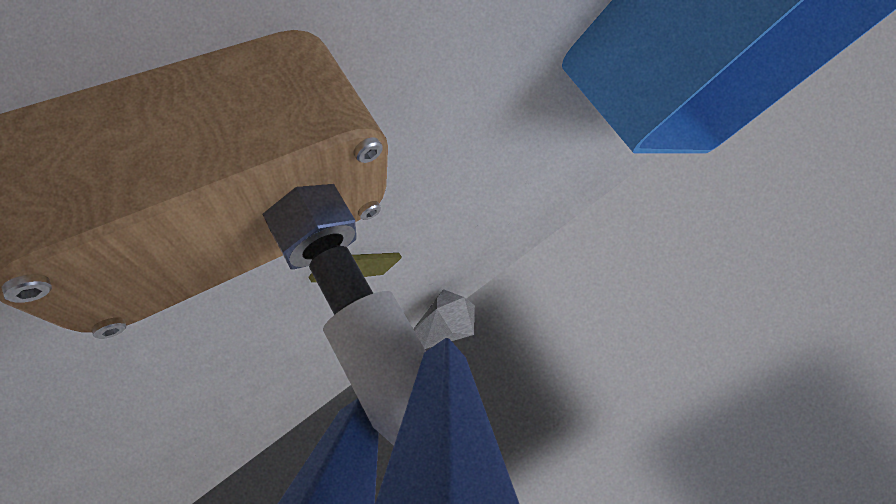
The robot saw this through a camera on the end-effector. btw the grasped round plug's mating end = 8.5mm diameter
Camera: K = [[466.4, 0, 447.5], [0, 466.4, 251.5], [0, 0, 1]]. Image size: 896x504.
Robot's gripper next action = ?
It's lined up and straight, so guide it straight in.
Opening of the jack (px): [323, 246]
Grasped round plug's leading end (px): [326, 253]
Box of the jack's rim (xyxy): [302, 233, 343, 259]
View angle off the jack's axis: 66 degrees
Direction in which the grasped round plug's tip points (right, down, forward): [-0.52, -0.81, 0.28]
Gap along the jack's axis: 1.7 mm
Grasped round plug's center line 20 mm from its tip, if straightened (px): [373, 338]
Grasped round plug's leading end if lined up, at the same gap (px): [326, 253]
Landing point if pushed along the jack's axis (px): [322, 246]
